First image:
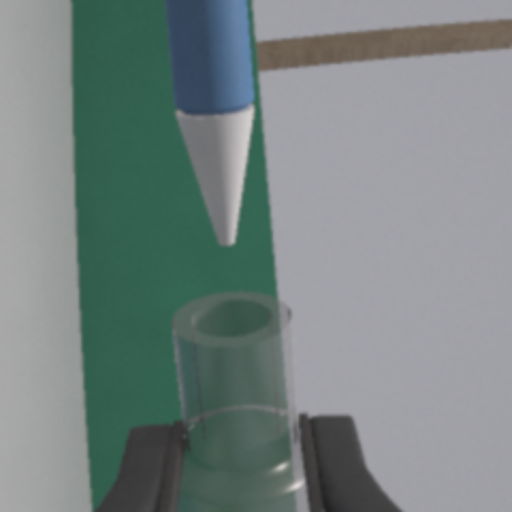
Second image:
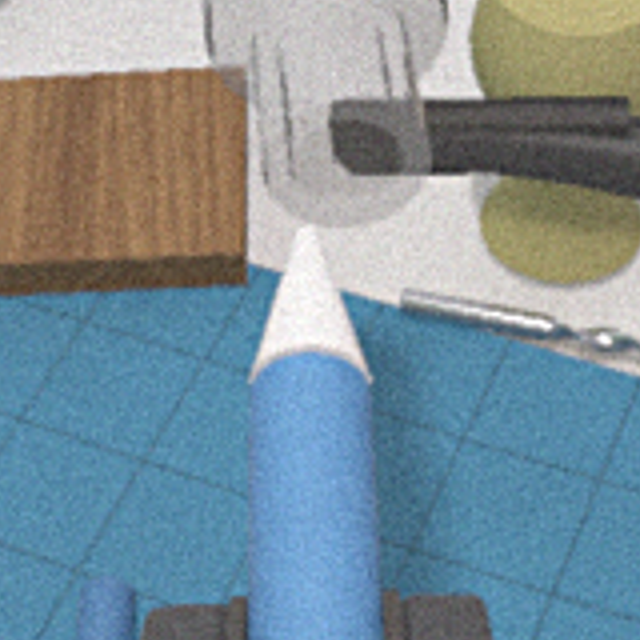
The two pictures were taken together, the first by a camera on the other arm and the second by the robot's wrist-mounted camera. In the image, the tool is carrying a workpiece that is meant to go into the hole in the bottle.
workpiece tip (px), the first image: (226, 242)
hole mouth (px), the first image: (231, 317)
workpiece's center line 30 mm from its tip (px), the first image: (208, 28)
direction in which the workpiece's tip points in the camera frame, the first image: [0.07, 0.94, 0.35]
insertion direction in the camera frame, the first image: [0.05, 0.91, 0.41]
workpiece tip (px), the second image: (307, 235)
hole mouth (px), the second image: (347, 165)
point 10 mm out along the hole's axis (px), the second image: (357, 233)
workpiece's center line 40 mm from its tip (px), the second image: (314, 581)
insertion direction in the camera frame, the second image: [-0.11, -0.69, 0.71]
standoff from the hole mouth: 9 mm
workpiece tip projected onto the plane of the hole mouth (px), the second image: (299, 171)
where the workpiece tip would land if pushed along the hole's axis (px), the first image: (231, 302)
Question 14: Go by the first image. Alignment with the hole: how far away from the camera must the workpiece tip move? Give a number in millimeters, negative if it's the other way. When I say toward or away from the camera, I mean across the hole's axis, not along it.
-5
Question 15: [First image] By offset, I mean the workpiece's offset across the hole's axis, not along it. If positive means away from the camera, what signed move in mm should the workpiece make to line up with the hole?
-5 mm
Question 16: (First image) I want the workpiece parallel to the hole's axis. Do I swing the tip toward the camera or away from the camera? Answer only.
away
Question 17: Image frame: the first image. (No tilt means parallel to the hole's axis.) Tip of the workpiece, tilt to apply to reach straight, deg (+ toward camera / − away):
-4°
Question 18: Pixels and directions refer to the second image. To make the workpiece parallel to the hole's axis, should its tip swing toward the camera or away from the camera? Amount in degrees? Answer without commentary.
away, 1°
